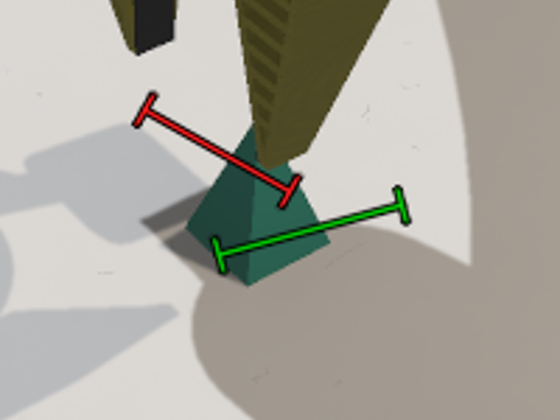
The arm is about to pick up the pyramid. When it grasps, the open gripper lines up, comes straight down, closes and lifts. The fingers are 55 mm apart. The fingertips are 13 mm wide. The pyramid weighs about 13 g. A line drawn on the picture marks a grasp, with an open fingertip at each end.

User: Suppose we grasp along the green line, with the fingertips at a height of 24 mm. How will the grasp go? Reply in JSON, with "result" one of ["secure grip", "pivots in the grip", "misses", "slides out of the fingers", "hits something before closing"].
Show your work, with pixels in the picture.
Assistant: Open fingertips: (219, 255) and (401, 205)
Way in: clear.
Between the pads: nothing. They close 12 mm to the side of it.
Answer: {"result": "misses"}
